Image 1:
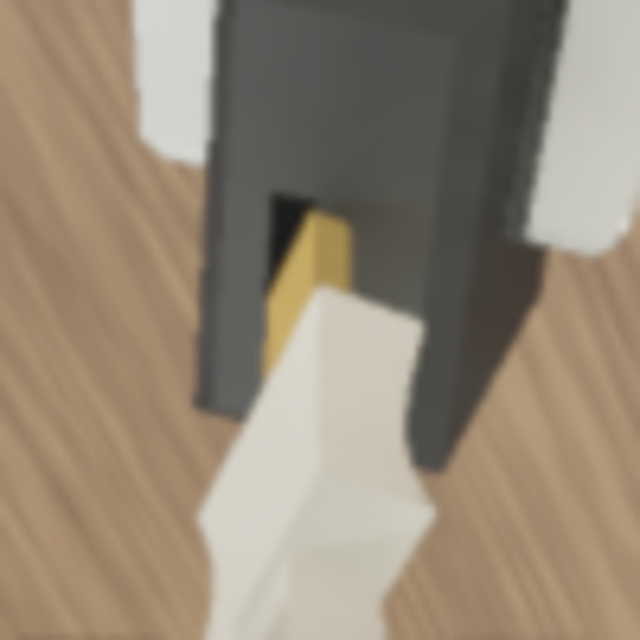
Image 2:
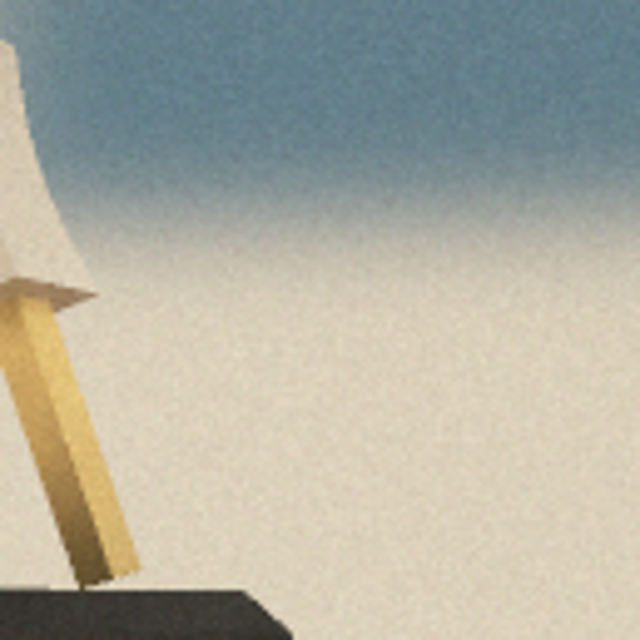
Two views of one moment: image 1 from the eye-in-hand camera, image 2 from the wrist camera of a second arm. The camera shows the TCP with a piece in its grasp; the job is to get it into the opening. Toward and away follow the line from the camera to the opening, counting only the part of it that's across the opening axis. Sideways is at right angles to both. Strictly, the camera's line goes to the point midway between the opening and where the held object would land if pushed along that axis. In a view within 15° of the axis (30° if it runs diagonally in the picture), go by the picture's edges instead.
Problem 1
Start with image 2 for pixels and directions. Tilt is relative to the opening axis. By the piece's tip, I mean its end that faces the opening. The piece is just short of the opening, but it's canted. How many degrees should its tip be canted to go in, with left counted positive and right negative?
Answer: +20°
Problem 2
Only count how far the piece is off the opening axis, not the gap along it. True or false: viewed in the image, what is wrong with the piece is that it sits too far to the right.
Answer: False
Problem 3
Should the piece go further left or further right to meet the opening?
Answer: right
